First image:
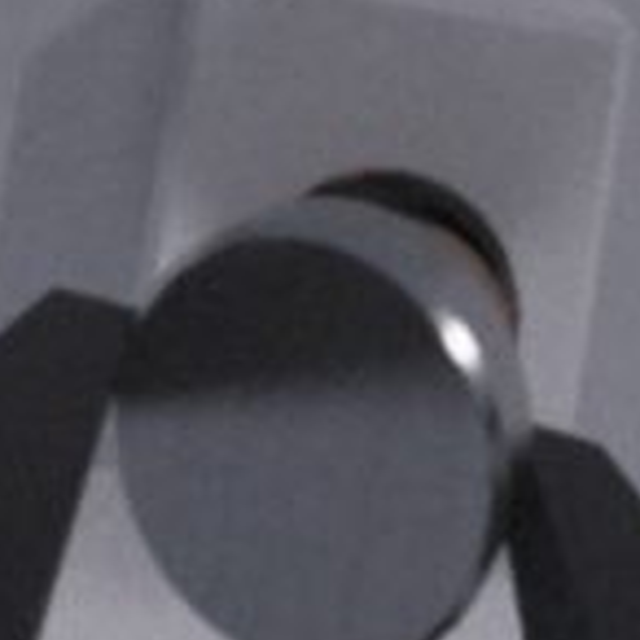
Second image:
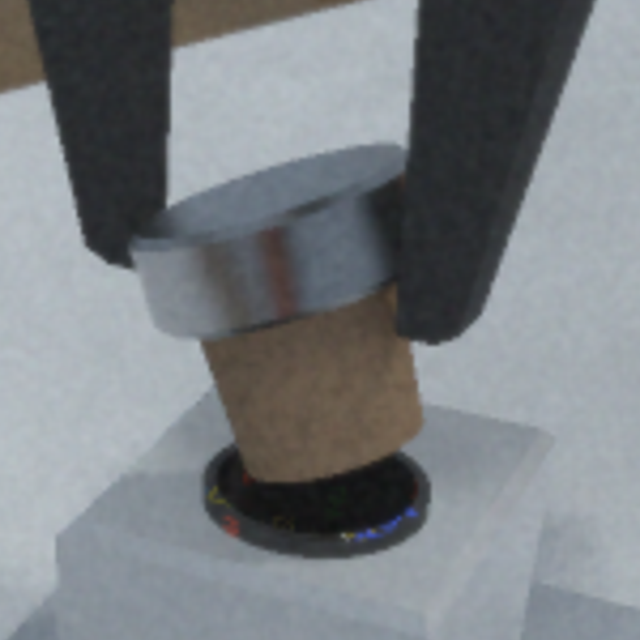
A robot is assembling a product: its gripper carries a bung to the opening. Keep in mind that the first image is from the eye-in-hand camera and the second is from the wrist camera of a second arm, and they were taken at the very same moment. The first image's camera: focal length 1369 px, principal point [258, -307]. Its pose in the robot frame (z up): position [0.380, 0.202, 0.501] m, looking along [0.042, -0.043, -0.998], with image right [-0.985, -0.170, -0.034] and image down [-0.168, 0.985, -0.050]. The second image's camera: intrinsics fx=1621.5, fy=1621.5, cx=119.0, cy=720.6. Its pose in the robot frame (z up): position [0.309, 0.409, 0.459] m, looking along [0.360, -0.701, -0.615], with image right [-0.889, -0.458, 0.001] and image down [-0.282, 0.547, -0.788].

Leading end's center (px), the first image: [404, 333]
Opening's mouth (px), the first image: [383, 313]
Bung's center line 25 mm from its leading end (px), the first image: [311, 428]
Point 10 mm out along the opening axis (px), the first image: [390, 358]
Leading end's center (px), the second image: [333, 444]
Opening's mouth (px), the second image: [316, 481]
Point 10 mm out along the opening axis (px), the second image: [323, 403]
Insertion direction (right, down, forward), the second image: [0.00, 0.79, 0.62]
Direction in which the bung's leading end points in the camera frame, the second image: [0.30, 0.86, 0.42]
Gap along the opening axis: 5.0 mm
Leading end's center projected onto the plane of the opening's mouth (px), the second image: [330, 483]
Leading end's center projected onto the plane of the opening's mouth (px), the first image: [400, 311]
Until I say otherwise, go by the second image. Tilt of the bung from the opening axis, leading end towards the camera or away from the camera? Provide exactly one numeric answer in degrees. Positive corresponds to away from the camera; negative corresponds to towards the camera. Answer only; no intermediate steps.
-9.2
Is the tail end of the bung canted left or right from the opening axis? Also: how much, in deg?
Left, 19.0°
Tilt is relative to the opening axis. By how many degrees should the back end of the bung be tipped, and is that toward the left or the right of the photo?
19.0°, toward the right.
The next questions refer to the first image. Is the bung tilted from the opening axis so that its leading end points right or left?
Right
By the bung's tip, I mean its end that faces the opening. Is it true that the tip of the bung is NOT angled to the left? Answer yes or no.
yes
